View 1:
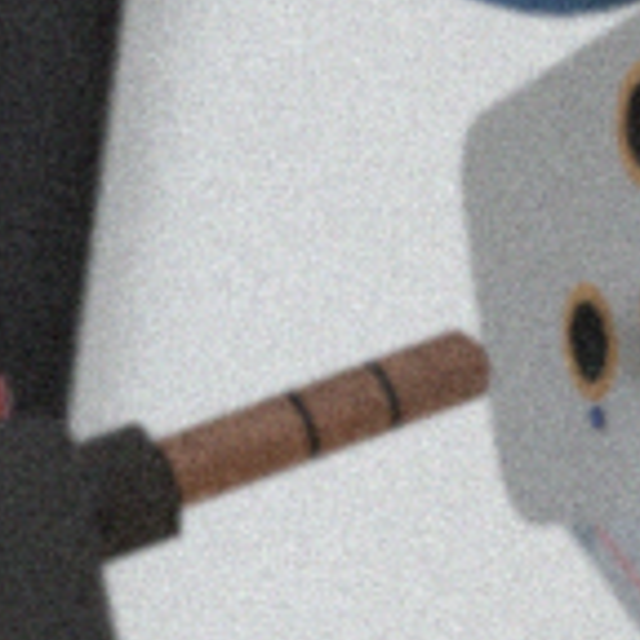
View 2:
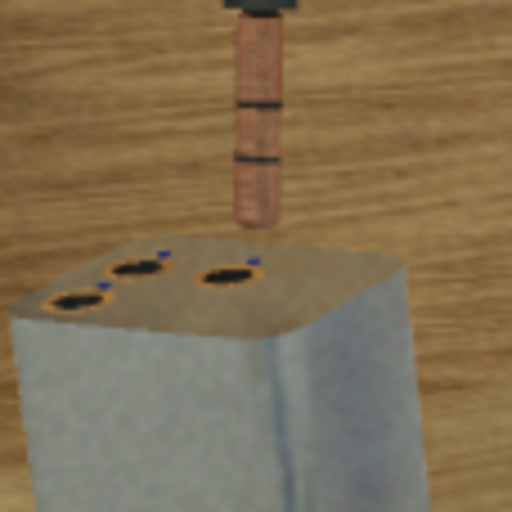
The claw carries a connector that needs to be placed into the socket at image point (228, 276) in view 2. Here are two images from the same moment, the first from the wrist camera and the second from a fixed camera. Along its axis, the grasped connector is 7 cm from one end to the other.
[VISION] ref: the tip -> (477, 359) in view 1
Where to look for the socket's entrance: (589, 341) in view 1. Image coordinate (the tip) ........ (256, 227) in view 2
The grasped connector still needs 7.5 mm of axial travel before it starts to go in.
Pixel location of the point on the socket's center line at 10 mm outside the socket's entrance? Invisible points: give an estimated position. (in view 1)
(473, 351)
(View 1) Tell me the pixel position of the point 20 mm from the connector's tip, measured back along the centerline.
(265, 439)
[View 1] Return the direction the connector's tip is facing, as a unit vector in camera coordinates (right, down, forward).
[0.93, -0.33, 0.15]
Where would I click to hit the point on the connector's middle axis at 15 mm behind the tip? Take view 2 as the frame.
(258, 118)
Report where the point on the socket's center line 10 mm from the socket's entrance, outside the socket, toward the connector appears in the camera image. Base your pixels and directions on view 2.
(220, 208)
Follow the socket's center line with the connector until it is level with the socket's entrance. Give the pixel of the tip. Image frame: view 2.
(262, 279)
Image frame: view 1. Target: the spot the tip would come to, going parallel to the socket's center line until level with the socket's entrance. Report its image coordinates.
(562, 352)
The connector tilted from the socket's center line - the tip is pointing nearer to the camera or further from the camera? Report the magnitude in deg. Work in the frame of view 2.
13° nearer
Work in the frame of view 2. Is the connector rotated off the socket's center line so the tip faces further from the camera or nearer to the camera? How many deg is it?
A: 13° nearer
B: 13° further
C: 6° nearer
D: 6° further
A
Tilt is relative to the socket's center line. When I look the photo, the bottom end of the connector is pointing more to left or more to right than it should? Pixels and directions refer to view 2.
left
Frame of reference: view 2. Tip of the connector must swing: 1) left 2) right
2
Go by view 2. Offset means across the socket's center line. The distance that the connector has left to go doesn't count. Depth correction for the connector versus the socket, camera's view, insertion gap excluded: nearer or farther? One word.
farther
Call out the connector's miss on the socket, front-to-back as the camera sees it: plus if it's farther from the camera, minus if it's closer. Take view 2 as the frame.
-2.8 mm
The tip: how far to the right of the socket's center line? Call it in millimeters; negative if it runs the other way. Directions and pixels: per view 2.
4.6
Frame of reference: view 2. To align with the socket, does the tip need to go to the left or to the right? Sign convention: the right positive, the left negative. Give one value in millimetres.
-4.6
